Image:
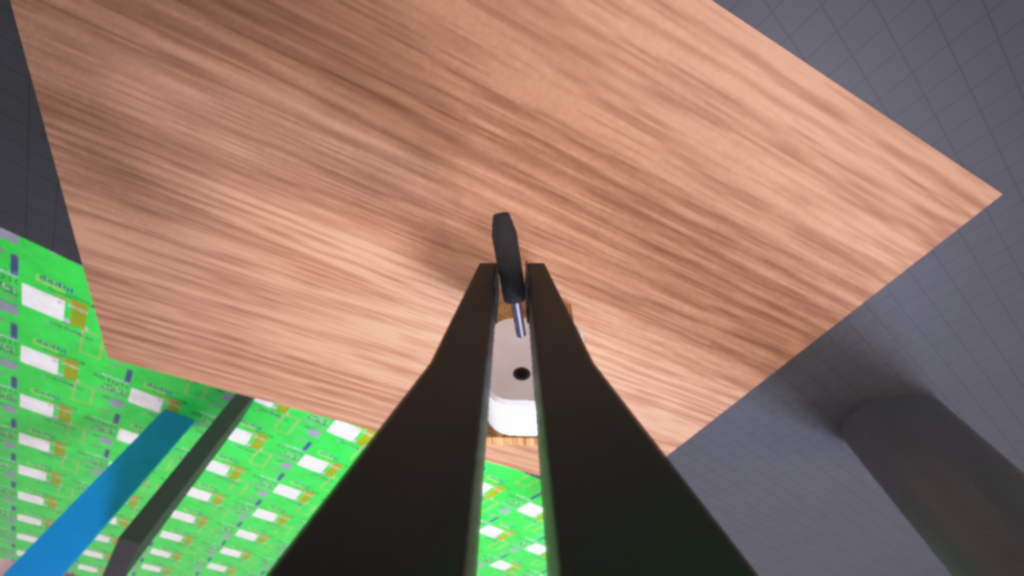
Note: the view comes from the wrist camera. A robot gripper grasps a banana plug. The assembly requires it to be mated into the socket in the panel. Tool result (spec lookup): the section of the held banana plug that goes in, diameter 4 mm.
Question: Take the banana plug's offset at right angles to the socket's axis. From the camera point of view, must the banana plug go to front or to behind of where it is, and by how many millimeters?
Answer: To front, 2.5 mm
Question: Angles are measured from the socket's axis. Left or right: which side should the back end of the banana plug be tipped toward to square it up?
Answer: Right
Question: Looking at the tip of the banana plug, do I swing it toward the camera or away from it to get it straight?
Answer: Away
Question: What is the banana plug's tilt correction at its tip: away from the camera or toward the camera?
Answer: The tip needs 6° away from the camera.
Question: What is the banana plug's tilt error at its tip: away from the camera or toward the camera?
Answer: The tip is off by 6° toward the camera.
